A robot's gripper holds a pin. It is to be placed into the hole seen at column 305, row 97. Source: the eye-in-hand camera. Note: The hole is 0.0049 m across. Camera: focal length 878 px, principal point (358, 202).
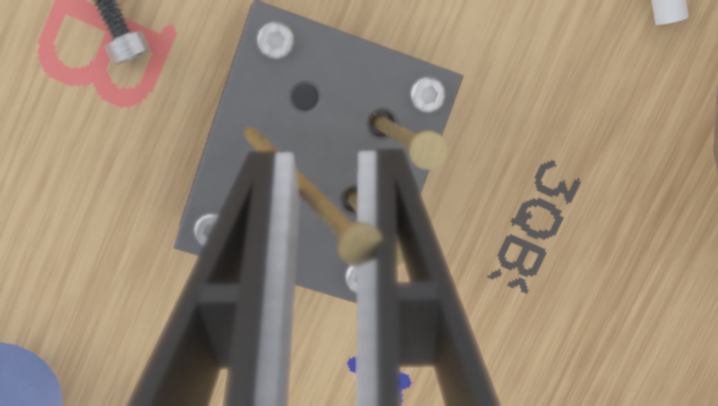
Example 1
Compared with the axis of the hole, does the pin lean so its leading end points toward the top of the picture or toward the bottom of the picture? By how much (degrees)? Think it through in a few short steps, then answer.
Leading end at (245, 128)
50 mm back along its center line: (341, 226)
If it were straight, that would be at (254, 172)
The difference has a component of 59.0 px toward the bottom of the picture
At about 8.18 px/mm, that's 59.0 / 8.18 = 7.2 mm
Its back end leans asin(7.2 / 50) = 8° that way, so its leading end points toward the top of the picture
Answer: 8 deg up
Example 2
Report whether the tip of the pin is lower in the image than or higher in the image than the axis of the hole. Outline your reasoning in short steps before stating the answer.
Leading end at (245, 128), hole at (305, 97)
Gap along the axis ≈ 3.2 mm
Pushed straight in, it lands at (245, 126)
Its miss has a component of 28.1 px toward the bottom of the picture
Scale that way ≈ 5.66 px/mm
Offset = 28.1 / 5.66 = 5.0 mm
Answer: lower
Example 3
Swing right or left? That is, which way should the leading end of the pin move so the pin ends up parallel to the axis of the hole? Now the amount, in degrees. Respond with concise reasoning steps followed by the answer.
Leading end at (245, 128)
50 mm back along its center line: (341, 226)
If it were straight, that would be at (254, 172)
The difference has a component of 87.7 px right
At about 8.32 px/mm, that's 87.7 / 8.32 = 10.5 mm
Its back end leans asin(10.5 / 50) = 12° that way, so its leading end points left
Answer: 12 deg right
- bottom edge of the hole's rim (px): (305, 111)
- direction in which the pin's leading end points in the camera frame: [-0.35, -0.32, 0.88]
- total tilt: 15 deg
